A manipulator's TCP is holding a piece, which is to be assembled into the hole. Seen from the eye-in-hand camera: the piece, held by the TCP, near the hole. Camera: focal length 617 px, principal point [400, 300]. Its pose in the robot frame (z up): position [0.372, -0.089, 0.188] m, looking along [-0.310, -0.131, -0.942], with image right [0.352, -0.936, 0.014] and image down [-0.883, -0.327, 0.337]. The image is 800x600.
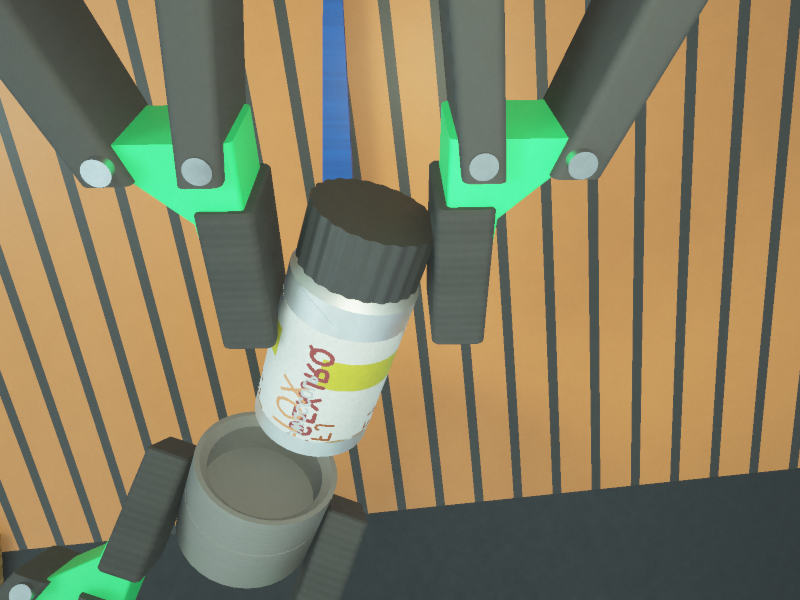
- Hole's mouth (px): [268, 463]
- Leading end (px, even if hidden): [310, 418]
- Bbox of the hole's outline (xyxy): [208, 420, 324, 512]
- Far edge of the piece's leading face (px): [320, 387]
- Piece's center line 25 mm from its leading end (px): [337, 332]
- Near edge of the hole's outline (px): [250, 508]
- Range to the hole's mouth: 15.4 cm
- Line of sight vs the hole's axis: 43°
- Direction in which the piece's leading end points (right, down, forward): [-0.30, 0.79, 0.53]
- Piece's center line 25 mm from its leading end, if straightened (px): [343, 331]
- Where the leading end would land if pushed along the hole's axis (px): [290, 468]

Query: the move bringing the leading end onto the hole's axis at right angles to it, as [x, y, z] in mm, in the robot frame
[-0.1, 5.3, 0.5]

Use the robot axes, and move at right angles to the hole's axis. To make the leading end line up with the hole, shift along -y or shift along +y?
+y

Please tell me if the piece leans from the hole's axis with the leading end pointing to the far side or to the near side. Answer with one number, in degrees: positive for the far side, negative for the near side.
3

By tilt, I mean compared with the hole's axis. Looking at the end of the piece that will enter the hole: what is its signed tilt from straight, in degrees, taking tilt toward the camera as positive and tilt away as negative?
-3°

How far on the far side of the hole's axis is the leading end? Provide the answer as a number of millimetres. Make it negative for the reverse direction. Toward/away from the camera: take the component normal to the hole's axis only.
0.8

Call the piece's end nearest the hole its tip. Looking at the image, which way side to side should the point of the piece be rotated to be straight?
Left

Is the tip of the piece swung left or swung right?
It's swung right.

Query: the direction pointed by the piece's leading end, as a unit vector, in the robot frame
[-0.97, -0.05, -0.24]

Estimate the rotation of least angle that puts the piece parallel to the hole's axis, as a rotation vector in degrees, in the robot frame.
[1, 3, -3]
